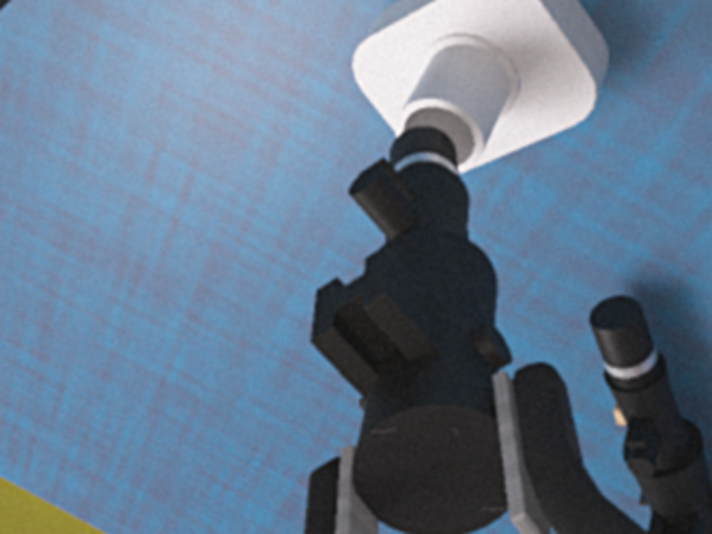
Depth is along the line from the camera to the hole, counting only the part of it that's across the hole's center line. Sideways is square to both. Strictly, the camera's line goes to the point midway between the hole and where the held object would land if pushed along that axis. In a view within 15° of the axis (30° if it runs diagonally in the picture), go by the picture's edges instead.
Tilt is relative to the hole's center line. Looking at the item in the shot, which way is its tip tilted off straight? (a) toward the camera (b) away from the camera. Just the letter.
b

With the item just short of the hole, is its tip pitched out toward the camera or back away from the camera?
Back away from the camera

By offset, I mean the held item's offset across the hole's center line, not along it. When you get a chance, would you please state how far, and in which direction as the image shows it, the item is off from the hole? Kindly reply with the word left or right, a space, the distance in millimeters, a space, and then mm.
left 1.3 mm

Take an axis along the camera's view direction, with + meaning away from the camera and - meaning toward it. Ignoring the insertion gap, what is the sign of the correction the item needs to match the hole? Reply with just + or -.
+

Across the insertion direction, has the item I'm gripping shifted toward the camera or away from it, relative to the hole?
It has shifted toward the camera.

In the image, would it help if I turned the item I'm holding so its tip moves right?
Yes

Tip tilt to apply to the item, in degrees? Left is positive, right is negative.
-13°
